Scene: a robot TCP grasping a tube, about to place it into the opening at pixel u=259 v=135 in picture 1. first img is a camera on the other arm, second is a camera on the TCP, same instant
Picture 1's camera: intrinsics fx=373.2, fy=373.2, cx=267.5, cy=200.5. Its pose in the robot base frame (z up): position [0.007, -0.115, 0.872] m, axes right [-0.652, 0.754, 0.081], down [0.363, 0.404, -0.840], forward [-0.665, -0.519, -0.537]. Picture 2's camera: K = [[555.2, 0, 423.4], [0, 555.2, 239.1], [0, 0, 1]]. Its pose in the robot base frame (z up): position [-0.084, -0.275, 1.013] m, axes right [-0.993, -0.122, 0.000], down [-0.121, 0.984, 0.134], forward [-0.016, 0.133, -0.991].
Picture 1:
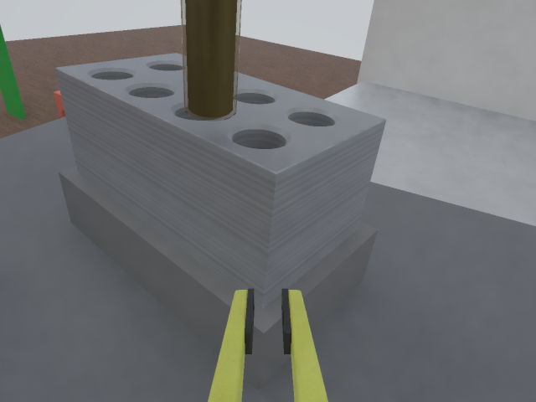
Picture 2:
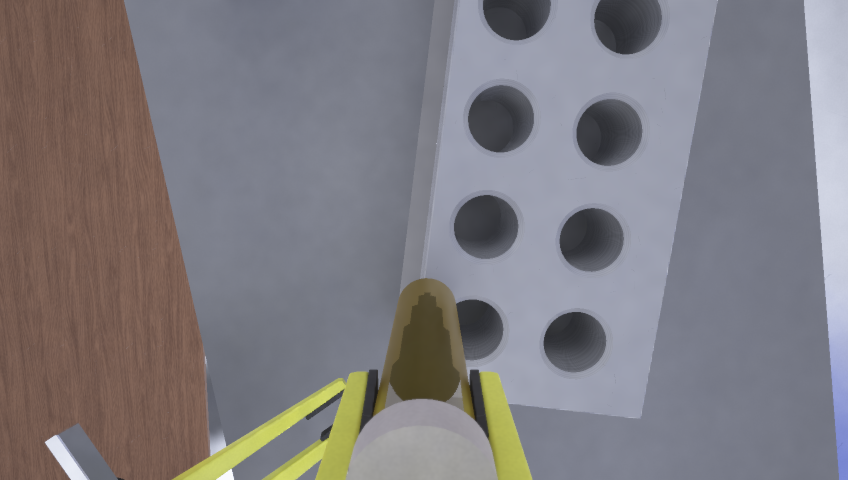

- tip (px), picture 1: [210, 111]
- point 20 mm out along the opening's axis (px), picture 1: [262, 90]
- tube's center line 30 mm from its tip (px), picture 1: [211, 32]
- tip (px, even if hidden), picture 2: [426, 305]
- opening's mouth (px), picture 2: [472, 331]
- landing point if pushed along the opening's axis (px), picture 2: [426, 298]
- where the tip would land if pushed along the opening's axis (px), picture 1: [210, 138]
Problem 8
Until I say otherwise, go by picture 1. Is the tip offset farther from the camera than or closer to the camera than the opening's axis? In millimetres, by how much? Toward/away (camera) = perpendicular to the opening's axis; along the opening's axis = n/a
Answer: closer, 6 mm
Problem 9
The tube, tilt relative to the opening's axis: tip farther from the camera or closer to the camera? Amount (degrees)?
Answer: farther, 1 degree
